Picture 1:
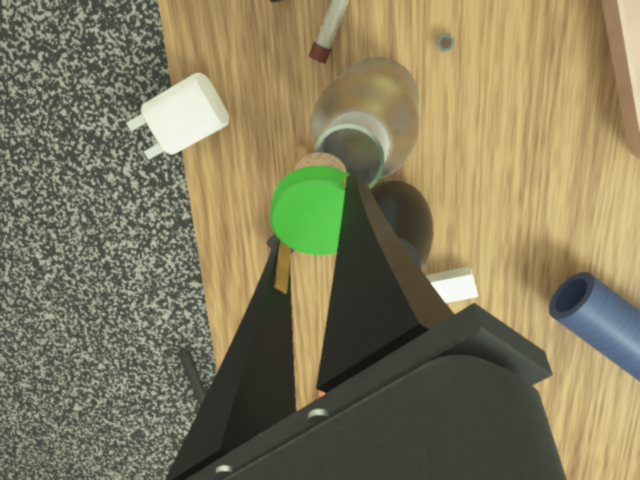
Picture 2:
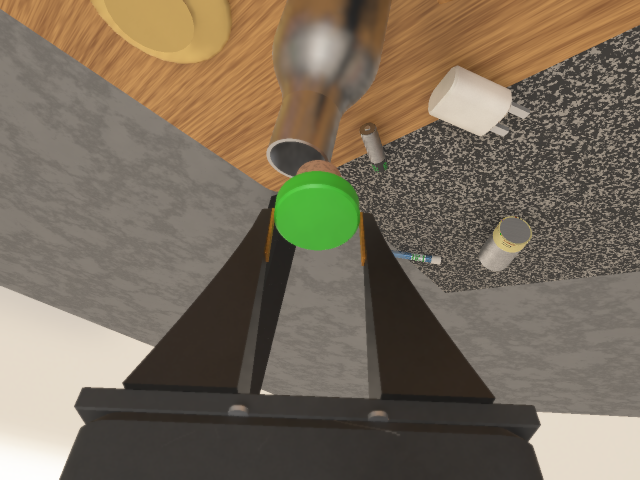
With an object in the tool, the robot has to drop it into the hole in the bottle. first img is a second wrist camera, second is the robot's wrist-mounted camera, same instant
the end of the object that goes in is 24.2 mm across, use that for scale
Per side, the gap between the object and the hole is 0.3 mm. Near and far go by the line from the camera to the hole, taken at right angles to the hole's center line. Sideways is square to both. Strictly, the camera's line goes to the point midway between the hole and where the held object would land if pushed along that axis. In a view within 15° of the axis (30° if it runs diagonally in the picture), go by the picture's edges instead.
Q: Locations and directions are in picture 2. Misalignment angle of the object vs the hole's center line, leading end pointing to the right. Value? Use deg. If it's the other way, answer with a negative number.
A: -6
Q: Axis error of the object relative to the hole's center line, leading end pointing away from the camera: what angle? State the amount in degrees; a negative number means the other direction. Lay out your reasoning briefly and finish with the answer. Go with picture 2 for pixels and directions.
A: If it were straight, the object would be seen about 55° from end-on
It's seen about 35° from end-on
Its back end leans 55 - 35 = 20° nearer to the camera, so its leading end points further from the camera
Answer: +20
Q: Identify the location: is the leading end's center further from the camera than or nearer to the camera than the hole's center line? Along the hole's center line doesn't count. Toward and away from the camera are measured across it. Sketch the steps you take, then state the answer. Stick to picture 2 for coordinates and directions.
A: Picture 2: leading end at (318, 179), hole at (297, 160)
Picture 1: leading end at (320, 174), hole at (348, 160)
Let g be the gap along the axis, d the offset away from picture 2's camera, and s the offset to the right in picture 2
s ≈ 10.8 mm
In picture 2 it looks 5.3 mm out along the axis: 0.8 g + 0.6 d - 0.02 s = 5.3
In picture 1 it looks -7.3 mm across the axis (right is positive): -0.88 d - 0.47 s = -7.3
Solving: g = 5.0 mm, d = 2.5 mm
Answer: Further
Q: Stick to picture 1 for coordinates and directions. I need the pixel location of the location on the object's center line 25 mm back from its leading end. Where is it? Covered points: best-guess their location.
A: (318, 216)
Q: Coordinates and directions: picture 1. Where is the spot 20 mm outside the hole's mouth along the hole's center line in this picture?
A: (341, 174)
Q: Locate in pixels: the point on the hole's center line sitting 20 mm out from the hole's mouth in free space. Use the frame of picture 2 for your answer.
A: (287, 198)
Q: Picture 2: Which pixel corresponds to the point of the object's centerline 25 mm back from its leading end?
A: (317, 216)
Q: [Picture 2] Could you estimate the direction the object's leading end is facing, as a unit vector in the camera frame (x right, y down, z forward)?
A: [0.02, -0.67, 0.74]
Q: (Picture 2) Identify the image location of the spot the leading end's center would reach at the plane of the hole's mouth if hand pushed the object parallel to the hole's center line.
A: (320, 170)
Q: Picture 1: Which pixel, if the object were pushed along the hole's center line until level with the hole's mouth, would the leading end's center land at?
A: (322, 171)
